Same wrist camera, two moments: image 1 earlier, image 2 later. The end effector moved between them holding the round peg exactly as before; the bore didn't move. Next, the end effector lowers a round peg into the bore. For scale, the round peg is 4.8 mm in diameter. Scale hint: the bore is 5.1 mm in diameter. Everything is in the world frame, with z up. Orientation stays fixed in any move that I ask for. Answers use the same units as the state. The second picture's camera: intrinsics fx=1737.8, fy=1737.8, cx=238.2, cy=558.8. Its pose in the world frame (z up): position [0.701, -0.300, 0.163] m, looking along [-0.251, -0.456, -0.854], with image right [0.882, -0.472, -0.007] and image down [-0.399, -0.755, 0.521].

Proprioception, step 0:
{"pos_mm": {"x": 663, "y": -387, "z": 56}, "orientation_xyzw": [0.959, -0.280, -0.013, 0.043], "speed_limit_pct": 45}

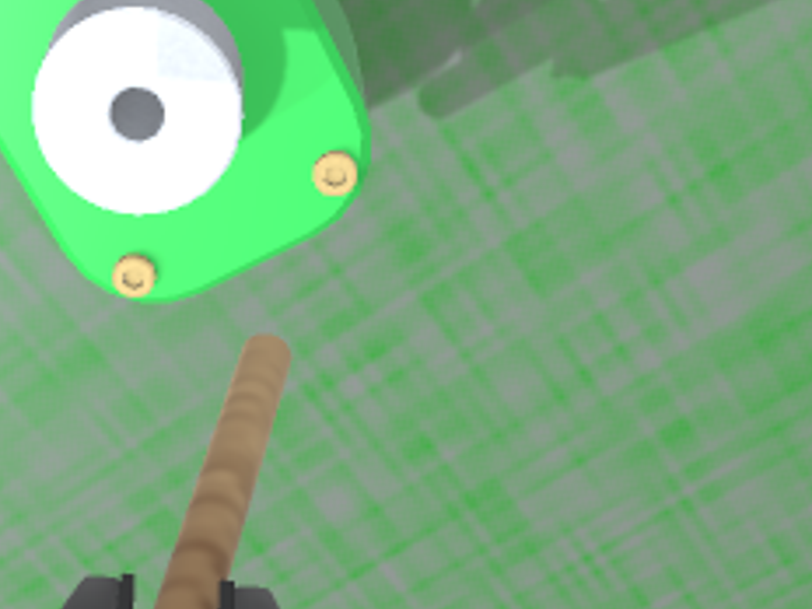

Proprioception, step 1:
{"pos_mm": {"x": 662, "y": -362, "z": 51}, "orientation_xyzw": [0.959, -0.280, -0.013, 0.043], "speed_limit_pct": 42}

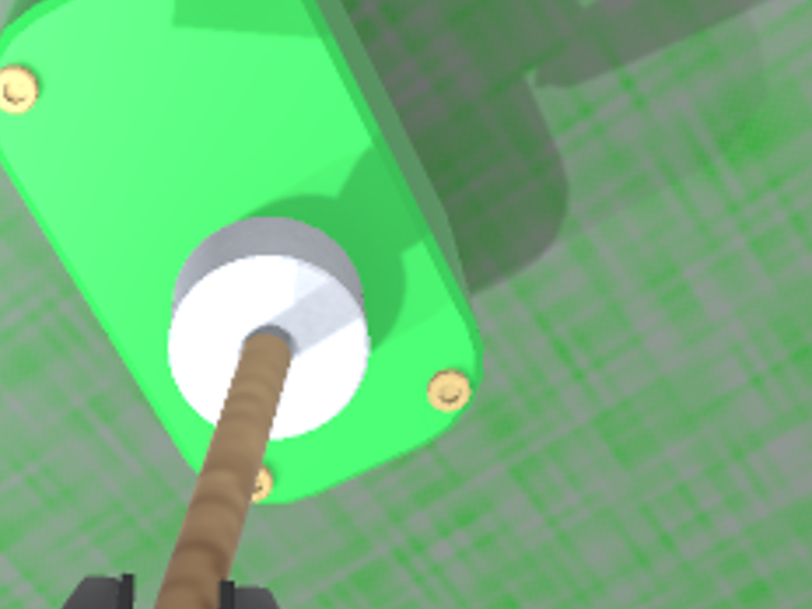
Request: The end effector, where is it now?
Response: {"x": 662, "y": -362, "z": 51}
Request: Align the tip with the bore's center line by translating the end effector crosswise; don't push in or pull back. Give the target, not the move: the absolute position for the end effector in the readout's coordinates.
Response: {"x": 662, "y": -363, "z": 51}
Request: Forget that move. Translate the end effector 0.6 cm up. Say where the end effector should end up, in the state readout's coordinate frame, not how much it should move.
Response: {"x": 662, "y": -362, "z": 57}
